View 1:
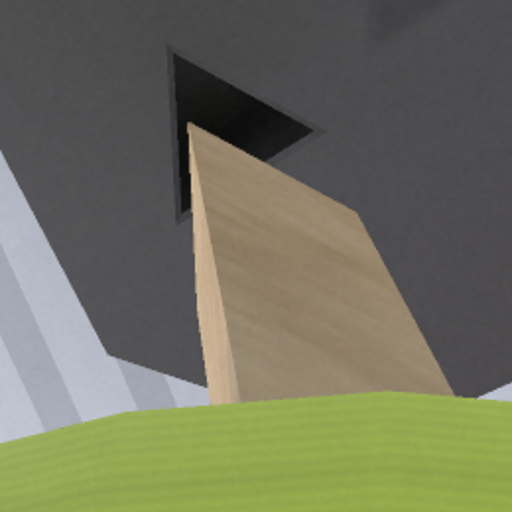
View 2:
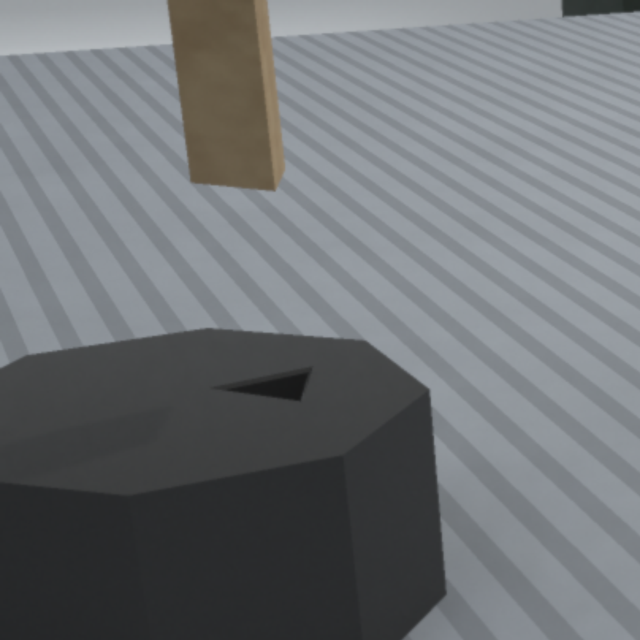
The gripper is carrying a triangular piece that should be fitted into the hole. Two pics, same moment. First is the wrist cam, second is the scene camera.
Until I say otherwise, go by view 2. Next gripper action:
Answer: It's lined up and straight, so guide it straight in.
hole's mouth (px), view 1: (223, 134)
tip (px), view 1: (247, 216)
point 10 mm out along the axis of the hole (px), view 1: (228, 151)
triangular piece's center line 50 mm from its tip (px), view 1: (292, 372)
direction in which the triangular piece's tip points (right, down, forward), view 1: [-0.13, -0.43, 0.89]
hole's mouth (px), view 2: (274, 385)
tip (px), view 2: (250, 181)
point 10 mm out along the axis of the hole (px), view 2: (269, 339)
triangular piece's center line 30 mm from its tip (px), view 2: (232, 26)
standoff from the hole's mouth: 43 mm
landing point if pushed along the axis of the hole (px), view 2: (274, 384)
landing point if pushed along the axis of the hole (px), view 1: (223, 135)
